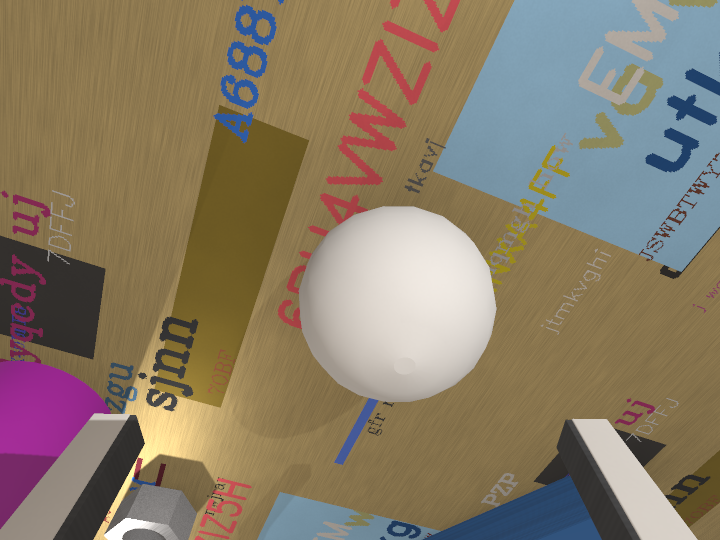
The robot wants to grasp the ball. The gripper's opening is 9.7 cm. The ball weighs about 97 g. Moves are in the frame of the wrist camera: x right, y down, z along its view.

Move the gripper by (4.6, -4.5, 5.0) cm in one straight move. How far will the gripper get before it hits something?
About 5.9 cm

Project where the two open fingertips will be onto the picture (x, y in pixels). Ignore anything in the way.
(346, 246) and (623, 250)

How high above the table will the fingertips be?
2.7 cm
